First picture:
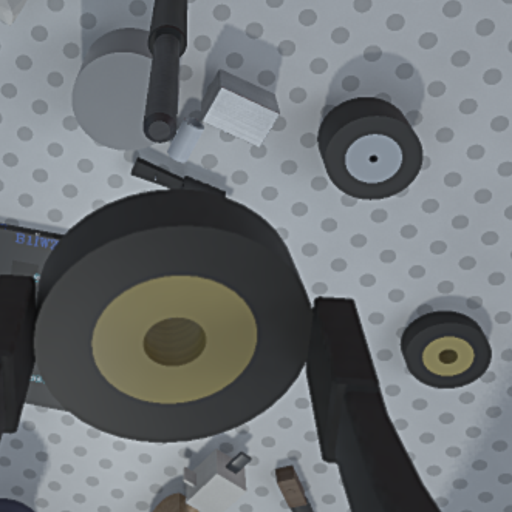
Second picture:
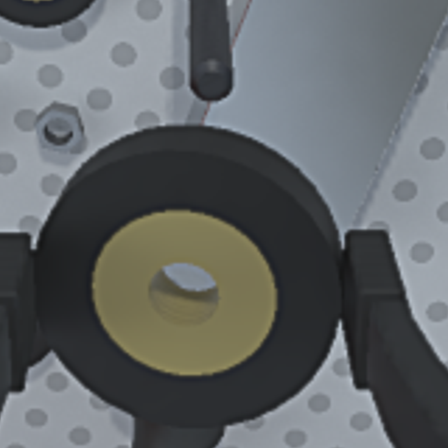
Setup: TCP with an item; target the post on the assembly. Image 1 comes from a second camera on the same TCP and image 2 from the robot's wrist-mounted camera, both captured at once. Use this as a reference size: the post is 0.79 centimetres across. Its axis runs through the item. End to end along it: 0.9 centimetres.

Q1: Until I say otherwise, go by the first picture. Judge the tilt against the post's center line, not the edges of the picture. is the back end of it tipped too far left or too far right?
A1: right

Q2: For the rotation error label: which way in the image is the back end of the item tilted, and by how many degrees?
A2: Right, 9°

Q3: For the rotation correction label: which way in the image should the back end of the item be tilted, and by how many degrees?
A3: Left, 9°

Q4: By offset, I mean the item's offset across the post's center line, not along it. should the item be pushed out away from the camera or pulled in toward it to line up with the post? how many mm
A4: pushed out away from the camera, 1.1 mm

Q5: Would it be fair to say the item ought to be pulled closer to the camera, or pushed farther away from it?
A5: pushed

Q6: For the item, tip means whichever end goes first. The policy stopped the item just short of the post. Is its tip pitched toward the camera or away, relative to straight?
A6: Its tip is pitched toward the camera.

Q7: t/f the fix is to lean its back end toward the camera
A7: true

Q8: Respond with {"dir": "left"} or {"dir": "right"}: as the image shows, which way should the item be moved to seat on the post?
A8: {"dir": "left"}

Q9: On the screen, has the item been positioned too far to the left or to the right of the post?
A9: It has been positioned too far to the right.
